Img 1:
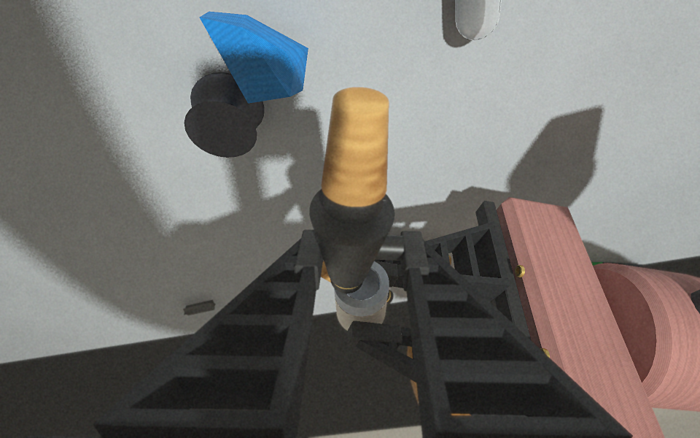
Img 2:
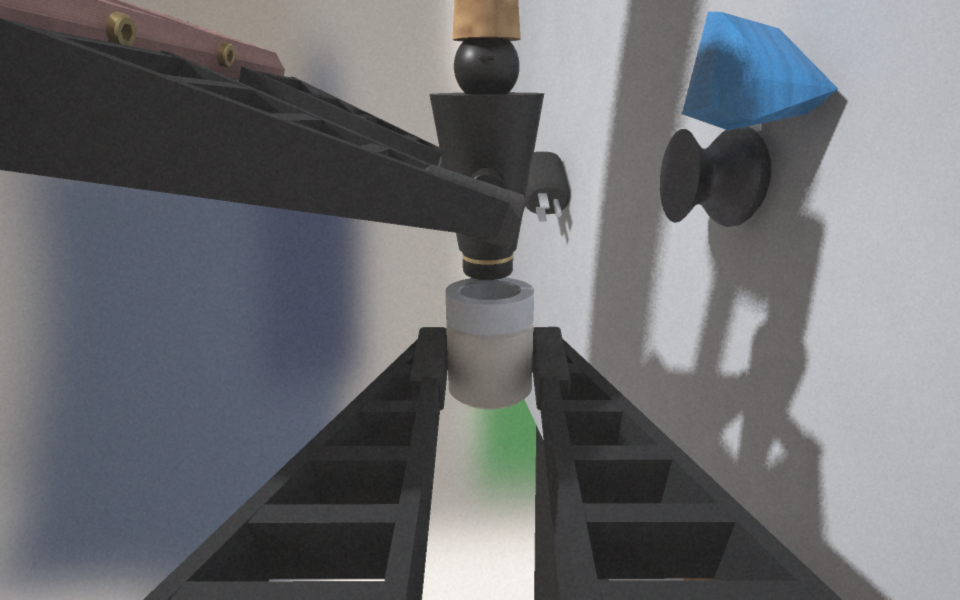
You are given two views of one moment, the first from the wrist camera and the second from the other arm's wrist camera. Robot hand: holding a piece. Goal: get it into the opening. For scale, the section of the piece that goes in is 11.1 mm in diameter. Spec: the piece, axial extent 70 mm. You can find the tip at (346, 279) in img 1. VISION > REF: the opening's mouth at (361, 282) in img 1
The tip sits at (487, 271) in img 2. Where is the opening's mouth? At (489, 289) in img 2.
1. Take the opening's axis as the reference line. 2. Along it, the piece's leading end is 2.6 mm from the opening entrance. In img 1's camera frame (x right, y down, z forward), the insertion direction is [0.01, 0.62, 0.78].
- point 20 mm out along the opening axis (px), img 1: (361, 249)
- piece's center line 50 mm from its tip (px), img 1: (355, 175)
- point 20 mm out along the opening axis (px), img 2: (489, 195)
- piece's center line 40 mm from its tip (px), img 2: (486, 75)
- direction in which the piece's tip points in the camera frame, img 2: [0.01, 0.93, 0.38]
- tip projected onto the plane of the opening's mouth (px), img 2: (488, 282)
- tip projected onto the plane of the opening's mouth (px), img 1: (347, 282)

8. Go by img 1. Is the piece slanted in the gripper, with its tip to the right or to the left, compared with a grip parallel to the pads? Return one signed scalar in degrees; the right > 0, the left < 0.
-4

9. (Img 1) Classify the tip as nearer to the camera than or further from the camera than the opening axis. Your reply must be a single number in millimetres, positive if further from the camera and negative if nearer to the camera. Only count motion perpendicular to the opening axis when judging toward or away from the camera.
-0.2

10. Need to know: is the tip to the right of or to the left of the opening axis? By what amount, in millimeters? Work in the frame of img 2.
left, 0.4 mm
